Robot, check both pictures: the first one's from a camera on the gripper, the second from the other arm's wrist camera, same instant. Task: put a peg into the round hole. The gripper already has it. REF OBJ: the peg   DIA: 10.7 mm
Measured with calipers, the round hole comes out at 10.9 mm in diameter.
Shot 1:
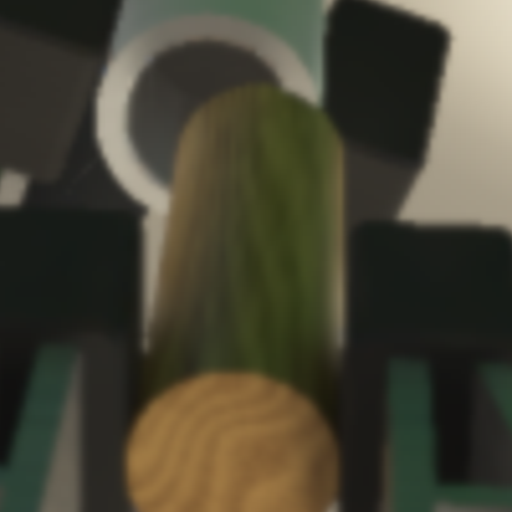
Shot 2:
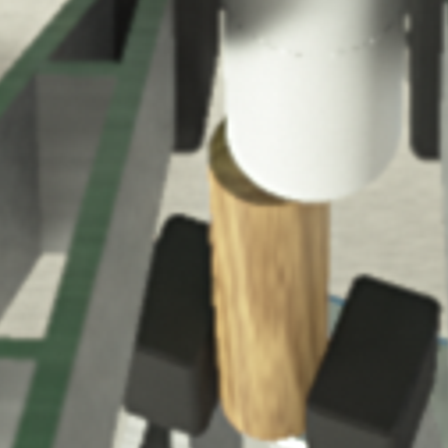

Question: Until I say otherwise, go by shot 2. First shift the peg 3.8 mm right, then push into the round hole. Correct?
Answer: Yes. It's already straight, so go ahead.
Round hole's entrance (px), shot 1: (208, 120)
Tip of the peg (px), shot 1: (260, 163)
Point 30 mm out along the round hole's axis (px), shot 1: (180, 305)
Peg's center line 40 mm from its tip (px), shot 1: (235, 448)
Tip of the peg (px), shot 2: (269, 152)
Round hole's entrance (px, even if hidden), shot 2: (314, 124)
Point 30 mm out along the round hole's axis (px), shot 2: (314, 305)
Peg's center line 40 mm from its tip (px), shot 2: (274, 379)
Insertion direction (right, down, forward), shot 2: [0.00, -0.71, -0.70]
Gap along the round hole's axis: 4.2 mm
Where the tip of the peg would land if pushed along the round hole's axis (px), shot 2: (269, 123)
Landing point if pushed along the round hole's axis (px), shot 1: (262, 140)
